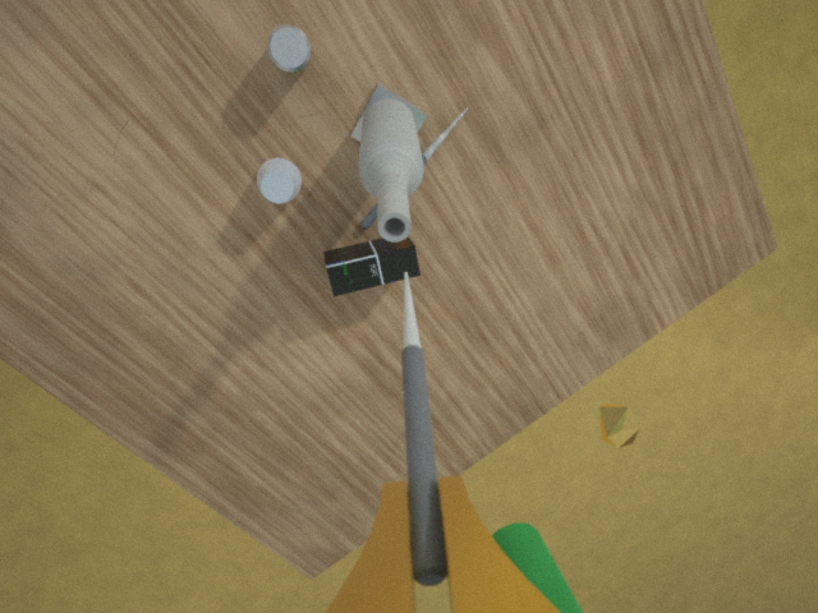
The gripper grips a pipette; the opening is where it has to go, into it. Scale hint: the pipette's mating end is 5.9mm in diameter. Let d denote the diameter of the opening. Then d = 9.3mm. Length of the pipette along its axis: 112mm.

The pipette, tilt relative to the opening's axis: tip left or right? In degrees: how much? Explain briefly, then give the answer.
Tip at [405, 273]
50 mm back along its center line: [413, 363]
If it were straight, that would be at [413, 363]
The difference has a component of 0.6 px left
At about 3.29 px/mm, that's 0.6 / 3.29 = 0.2 mm
Its tail end leans asin(0.2 / 50) = 0° that way
Answer: 0 degrees
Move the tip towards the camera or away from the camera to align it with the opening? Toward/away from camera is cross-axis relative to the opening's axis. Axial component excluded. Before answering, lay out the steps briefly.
Tip at [405, 273], opening at [394, 227]
Gap along the axis ≈ 31.8 mm
Pushed straight in, it lands at [402, 233]
Its miss has a component of 6.7 px away from the camera
Scale that way ≈ 2.02 px/mm
Offset = 6.7 / 2.02 = 3.3 mm
Answer: Towards
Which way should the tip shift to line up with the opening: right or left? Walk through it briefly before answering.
Tip at [405, 273], opening at [394, 227]
Gap along the axis ≈ 31.8 mm
Pushed straight in, it lands at [402, 233]
Its miss has a component of 7.4 px right
Scale that way ≈ 2.27 px/mm
Offset = 7.4 / 2.27 = 3.3 mm
Answer: Left
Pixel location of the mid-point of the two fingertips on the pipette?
[422, 486]
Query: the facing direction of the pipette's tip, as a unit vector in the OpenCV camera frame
[-0.06, -0.60, 0.80]
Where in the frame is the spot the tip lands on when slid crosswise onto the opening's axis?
[397, 266]
